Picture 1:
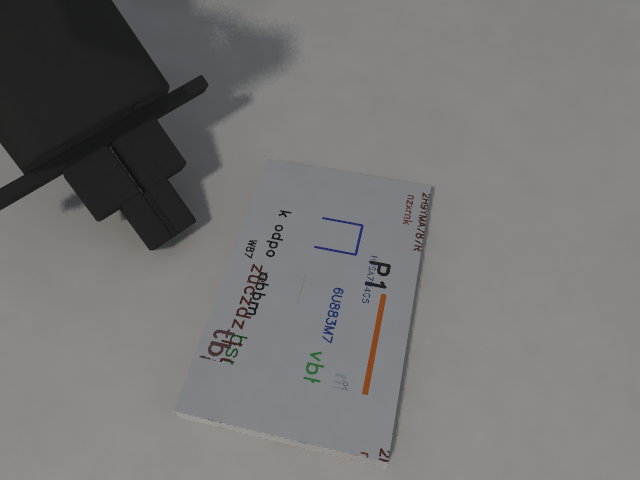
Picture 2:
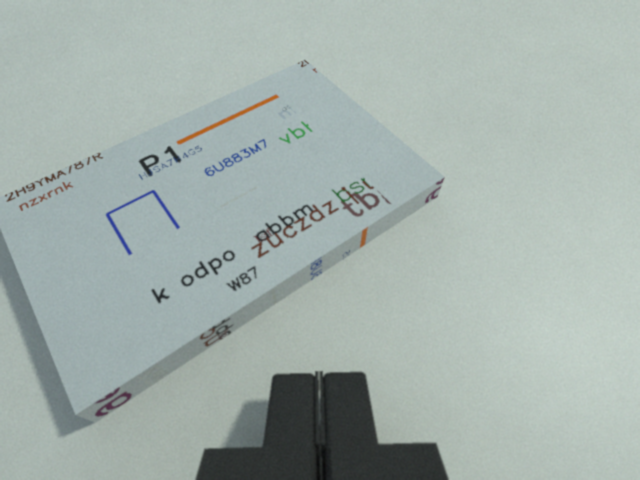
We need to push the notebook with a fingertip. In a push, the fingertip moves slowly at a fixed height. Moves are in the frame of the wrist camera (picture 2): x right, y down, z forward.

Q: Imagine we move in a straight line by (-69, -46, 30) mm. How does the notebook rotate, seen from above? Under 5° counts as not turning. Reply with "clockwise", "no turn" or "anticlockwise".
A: clockwise
